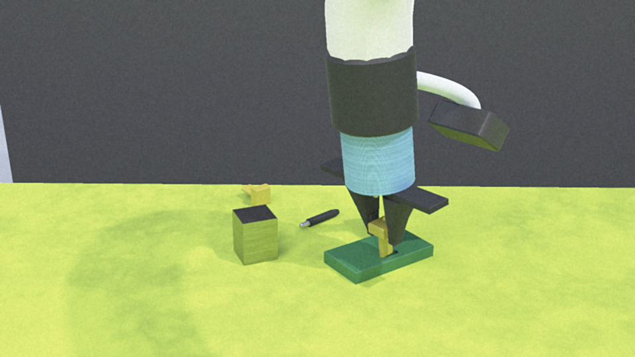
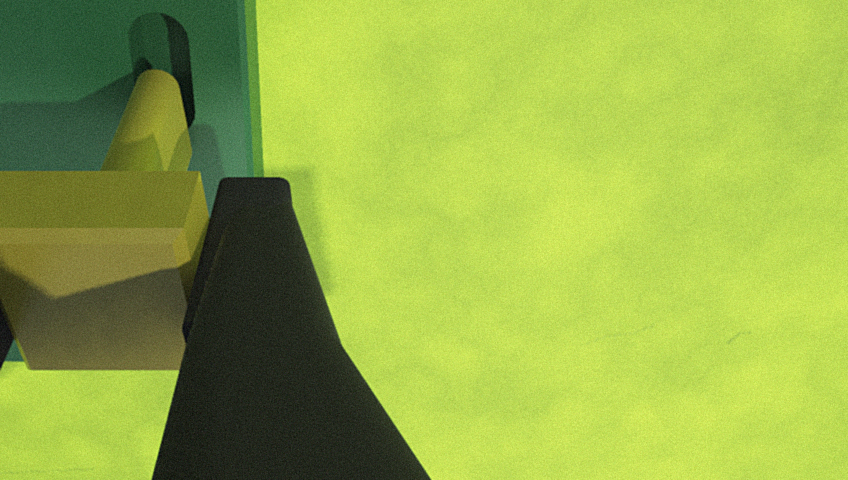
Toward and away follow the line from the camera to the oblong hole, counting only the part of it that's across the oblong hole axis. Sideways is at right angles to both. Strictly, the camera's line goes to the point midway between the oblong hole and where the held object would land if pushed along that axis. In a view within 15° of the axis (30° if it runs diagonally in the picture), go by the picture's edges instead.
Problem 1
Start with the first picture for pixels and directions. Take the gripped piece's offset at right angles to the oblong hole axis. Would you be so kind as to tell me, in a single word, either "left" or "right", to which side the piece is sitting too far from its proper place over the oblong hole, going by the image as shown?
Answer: left
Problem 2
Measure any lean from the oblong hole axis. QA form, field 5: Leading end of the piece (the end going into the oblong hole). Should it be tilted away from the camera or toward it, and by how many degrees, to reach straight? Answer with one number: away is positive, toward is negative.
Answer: -3°
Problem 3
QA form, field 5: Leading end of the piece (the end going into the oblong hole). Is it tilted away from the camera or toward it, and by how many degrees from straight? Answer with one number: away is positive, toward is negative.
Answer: 3°
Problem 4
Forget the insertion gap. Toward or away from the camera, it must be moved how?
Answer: Away from the camera
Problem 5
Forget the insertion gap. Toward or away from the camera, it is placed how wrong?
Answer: Too much toward the camera
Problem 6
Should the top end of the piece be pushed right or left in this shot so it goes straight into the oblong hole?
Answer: Right.
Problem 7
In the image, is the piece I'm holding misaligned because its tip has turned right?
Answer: Yes
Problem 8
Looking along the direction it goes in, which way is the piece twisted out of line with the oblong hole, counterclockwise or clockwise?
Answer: It's twisted 3° counterclockwise out of line.
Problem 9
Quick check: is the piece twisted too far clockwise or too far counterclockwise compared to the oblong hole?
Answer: counterclockwise
